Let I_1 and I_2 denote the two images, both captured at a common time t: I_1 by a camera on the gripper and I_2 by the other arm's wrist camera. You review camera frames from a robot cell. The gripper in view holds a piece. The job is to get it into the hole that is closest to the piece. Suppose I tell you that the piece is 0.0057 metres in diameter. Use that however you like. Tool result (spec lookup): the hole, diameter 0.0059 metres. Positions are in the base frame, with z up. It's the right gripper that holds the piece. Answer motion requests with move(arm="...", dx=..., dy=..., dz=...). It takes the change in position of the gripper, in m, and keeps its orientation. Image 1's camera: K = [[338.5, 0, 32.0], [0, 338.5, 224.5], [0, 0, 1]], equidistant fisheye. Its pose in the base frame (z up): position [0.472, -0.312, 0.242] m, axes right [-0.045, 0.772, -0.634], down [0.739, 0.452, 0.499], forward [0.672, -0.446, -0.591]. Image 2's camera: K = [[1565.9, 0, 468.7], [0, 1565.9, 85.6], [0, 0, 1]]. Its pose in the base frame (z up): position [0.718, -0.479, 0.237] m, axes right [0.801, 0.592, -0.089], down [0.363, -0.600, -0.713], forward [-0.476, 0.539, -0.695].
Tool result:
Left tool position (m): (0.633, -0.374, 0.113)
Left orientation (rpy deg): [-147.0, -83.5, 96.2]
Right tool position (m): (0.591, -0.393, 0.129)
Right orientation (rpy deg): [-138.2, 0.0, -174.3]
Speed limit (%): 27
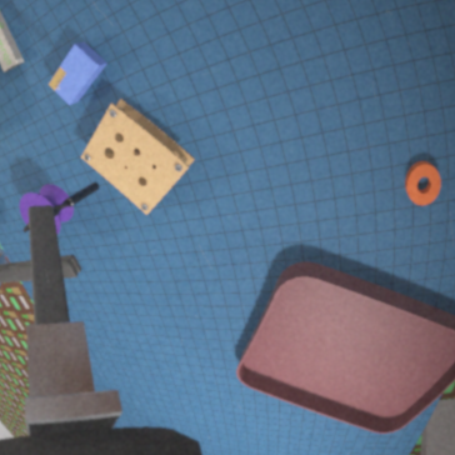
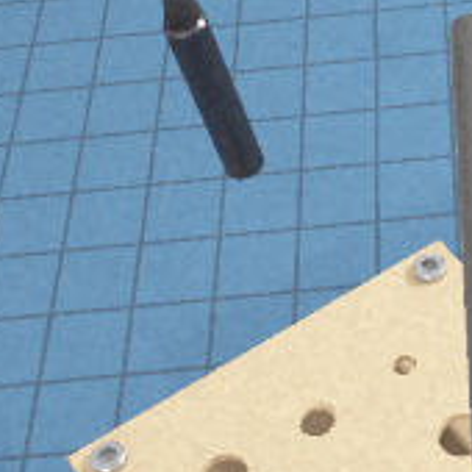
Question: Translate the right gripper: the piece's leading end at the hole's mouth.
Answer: move(arm="right", dx=0.000, dy=0.000, dz=-0.062)

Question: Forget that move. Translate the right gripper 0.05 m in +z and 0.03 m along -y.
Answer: move(arm="right", dx=0.000, dy=-0.030, dz=0.050)

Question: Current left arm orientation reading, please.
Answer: [-147.0, -83.5, 96.2]
